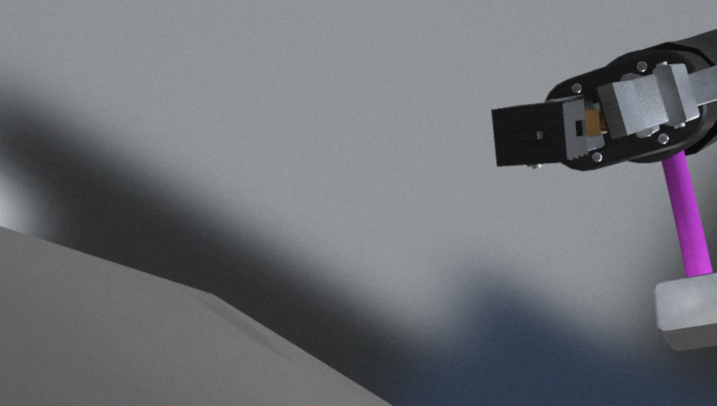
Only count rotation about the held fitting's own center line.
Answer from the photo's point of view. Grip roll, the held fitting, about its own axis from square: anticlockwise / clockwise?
Clockwise

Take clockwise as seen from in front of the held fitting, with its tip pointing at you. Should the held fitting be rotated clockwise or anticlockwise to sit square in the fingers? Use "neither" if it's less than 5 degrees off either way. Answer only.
Anticlockwise

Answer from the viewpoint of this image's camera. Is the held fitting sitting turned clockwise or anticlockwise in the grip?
Clockwise

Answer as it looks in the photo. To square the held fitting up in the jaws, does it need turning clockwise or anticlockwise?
Anticlockwise
